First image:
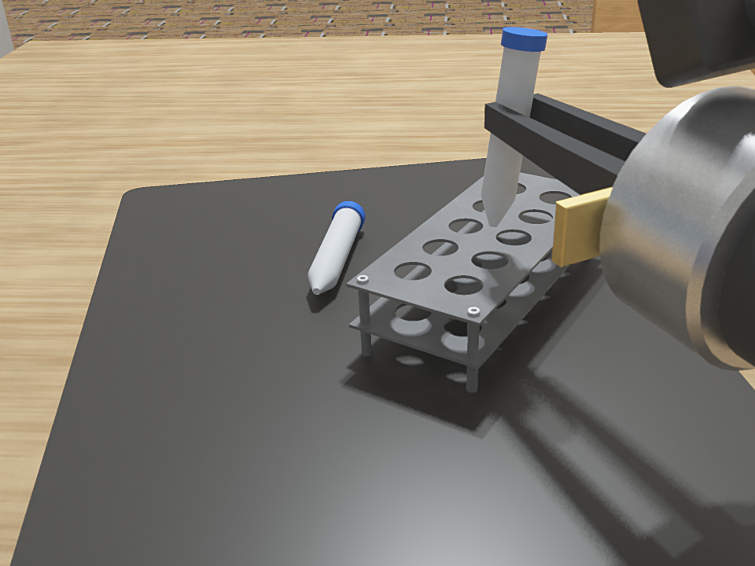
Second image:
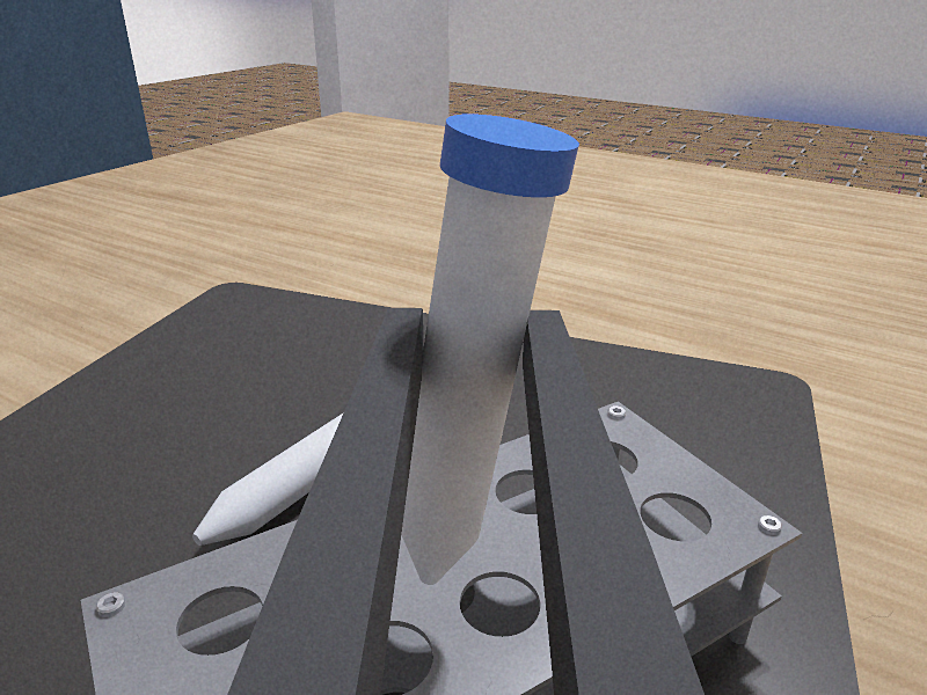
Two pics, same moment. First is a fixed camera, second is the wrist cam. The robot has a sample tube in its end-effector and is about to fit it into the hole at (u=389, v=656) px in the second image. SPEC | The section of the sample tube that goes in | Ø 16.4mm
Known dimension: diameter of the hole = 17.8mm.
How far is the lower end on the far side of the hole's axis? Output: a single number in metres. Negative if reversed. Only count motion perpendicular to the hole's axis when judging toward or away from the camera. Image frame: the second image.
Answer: 0.0089
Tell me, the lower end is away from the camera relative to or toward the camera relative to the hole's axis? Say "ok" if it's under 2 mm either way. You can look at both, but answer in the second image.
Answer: away
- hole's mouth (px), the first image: (489, 260)
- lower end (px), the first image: (493, 225)
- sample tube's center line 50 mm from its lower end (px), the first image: (509, 124)
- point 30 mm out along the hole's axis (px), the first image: (491, 202)
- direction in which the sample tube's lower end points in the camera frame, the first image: [-0.09, 0.89, 0.44]
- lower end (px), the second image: (429, 577)
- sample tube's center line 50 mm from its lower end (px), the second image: (467, 372)
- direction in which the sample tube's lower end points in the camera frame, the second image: [-0.16, 0.87, 0.47]
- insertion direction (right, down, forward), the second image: [-0.01, 0.87, 0.49]
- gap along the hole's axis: 0.0120 m
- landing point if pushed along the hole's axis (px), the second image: (430, 617)
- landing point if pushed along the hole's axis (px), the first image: (492, 247)
